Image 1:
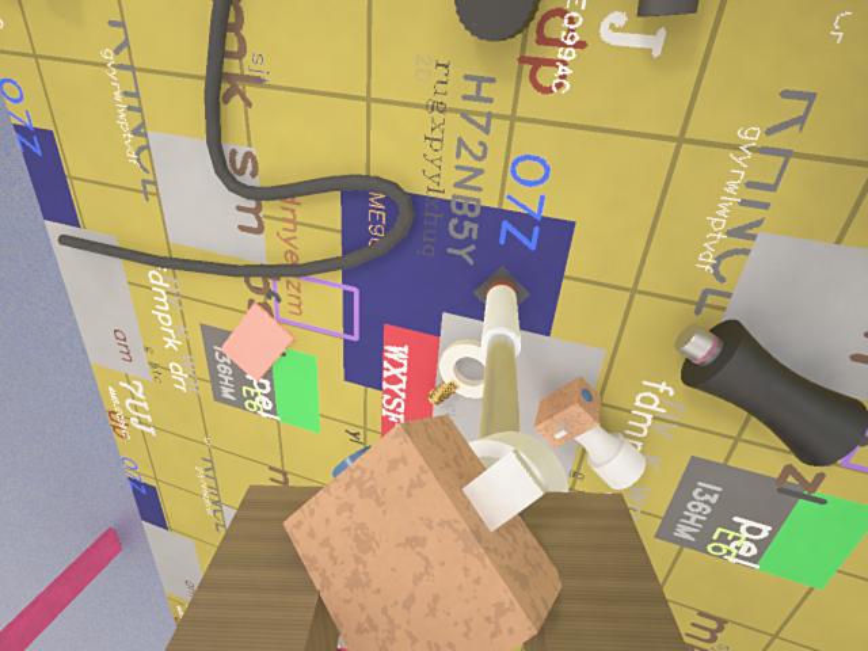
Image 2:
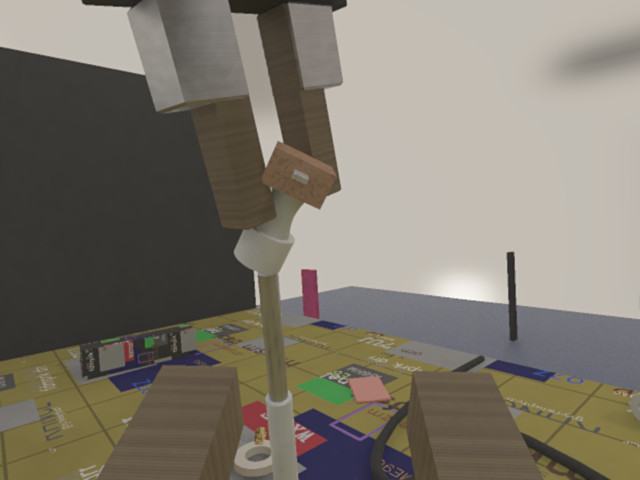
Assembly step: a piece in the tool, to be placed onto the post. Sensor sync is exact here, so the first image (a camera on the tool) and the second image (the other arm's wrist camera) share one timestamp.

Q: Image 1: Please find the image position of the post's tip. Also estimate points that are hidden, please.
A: (499, 457)
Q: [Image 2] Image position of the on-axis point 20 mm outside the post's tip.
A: (263, 224)
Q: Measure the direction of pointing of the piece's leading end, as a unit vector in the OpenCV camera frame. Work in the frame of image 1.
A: [0.42, 0.09, 0.90]
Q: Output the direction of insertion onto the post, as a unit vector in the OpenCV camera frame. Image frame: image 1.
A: [0.14, -0.30, 0.94]
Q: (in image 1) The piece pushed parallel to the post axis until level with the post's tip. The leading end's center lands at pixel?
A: (513, 470)
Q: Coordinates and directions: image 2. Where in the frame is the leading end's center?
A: (257, 260)
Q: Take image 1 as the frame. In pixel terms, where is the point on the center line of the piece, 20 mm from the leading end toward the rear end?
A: (476, 512)
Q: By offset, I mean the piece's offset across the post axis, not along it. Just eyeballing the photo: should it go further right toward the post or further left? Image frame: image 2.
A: It should go further right.
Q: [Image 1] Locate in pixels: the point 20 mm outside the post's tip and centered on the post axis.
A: (498, 527)
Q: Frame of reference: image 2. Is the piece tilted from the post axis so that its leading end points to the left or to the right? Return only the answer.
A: left
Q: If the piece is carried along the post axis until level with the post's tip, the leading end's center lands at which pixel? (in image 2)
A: (258, 272)
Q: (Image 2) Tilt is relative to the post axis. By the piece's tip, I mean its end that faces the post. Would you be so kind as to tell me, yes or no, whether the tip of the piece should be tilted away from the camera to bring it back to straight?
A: No
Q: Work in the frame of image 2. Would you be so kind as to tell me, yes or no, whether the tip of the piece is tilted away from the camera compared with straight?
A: Yes
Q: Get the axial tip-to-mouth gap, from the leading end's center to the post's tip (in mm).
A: 5 mm
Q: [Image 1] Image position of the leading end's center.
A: (513, 486)
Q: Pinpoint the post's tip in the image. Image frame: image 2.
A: (267, 272)
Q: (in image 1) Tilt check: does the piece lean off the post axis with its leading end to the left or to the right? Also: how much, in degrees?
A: right, 17°
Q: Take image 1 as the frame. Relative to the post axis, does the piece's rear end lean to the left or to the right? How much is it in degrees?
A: left, 17°
